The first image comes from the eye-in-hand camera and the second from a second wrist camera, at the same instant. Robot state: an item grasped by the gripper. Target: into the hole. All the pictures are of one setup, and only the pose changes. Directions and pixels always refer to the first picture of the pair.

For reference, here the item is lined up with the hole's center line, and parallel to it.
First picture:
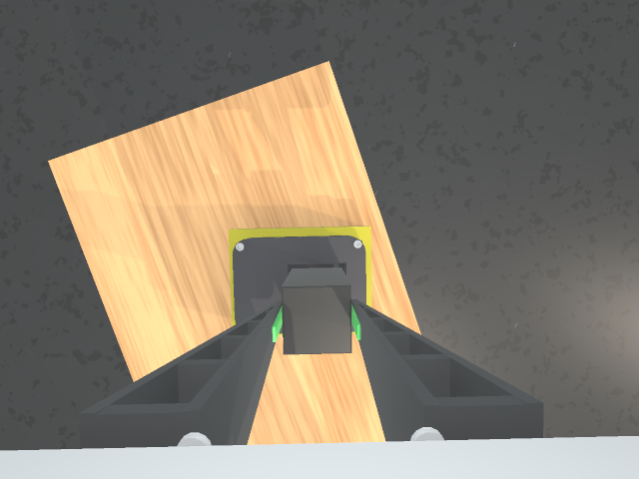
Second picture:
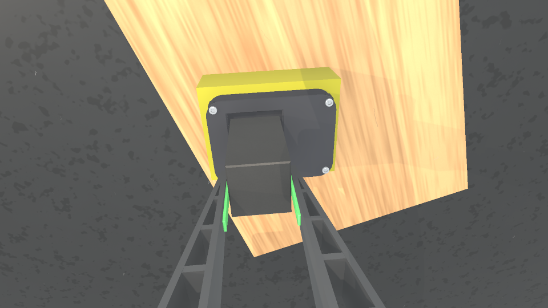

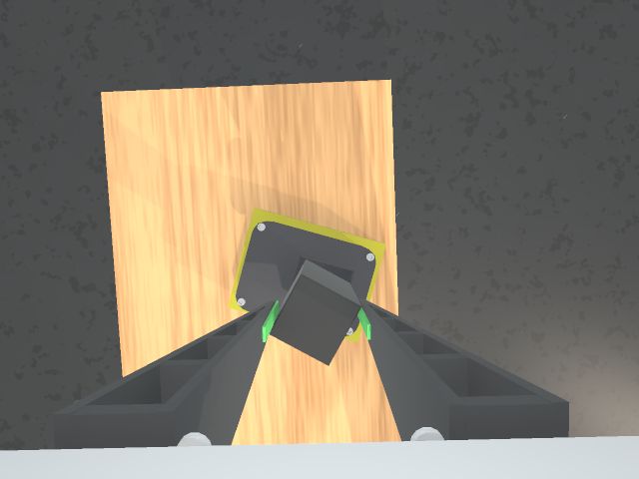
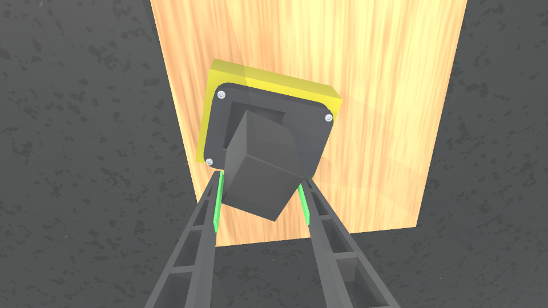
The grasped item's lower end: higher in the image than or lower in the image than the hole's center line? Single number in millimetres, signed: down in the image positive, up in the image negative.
-0.5
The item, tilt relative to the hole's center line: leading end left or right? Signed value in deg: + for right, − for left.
0
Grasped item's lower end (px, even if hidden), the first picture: x=315, y=292
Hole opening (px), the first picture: x=320, y=289
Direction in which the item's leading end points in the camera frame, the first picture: [0.00, -0.05, 1.00]

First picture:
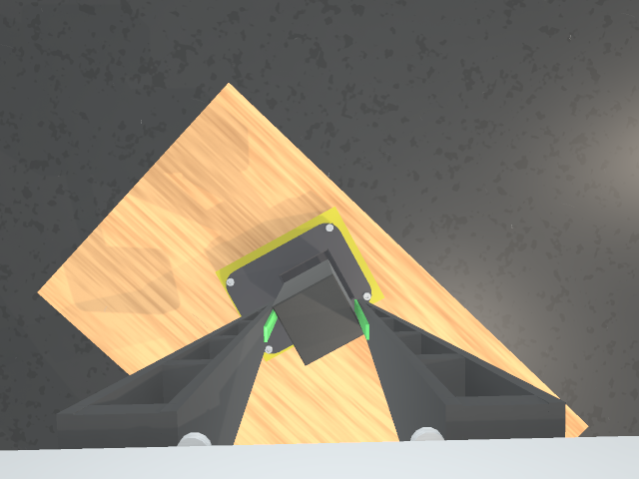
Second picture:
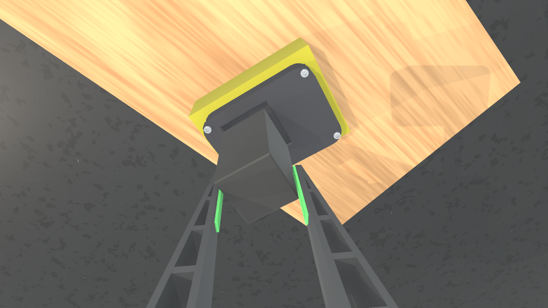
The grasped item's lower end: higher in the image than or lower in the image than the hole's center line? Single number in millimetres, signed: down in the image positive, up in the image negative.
1.9
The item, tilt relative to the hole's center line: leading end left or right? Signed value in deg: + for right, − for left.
0
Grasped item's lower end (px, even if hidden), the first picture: x=318, y=292
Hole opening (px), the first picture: x=316, y=286
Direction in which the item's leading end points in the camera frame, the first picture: [-0.01, -0.05, 1.00]

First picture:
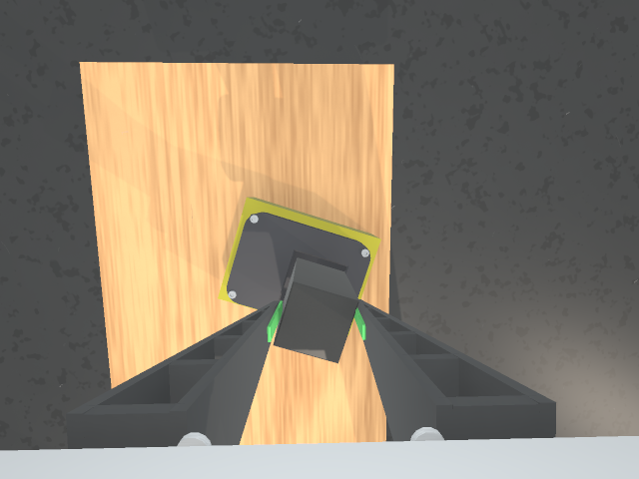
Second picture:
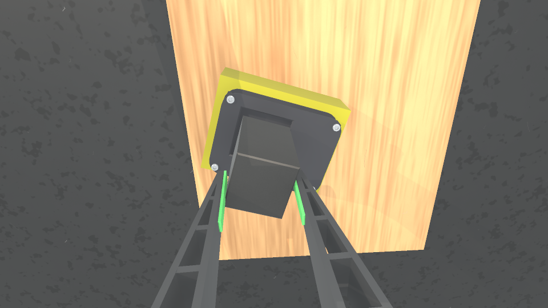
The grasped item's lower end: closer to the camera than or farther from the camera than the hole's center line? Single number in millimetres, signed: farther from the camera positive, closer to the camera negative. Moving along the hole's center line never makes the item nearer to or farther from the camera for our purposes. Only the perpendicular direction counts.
0.0
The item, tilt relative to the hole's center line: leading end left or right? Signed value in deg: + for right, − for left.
0
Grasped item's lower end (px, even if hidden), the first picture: x=313, y=287
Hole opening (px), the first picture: x=313, y=284
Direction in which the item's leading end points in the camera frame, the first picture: [-0.04, -0.13, 0.99]

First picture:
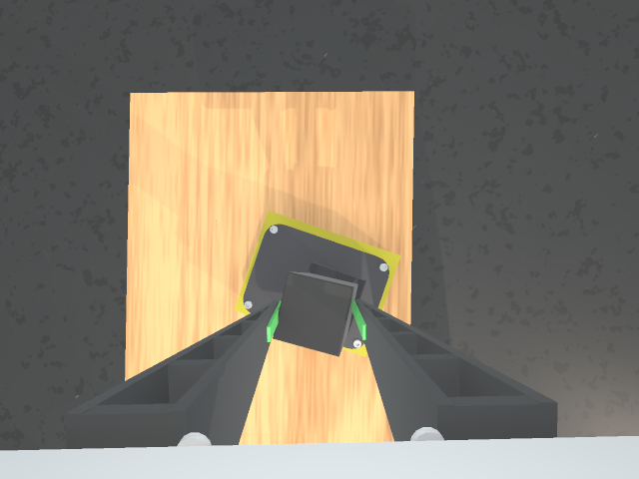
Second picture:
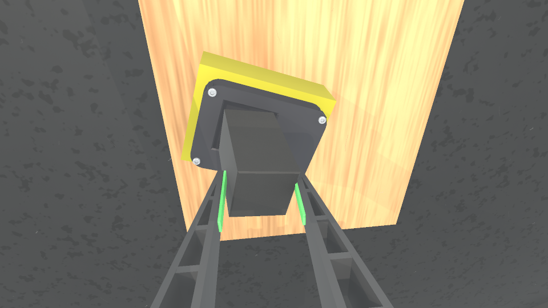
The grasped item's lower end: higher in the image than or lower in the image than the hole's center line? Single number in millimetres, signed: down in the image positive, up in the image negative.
2.6
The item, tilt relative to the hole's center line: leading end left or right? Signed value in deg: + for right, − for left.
6
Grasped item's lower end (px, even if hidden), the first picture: x=328, y=302
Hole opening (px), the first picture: x=329, y=297
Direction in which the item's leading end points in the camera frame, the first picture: [0.15, 0.12, 0.98]
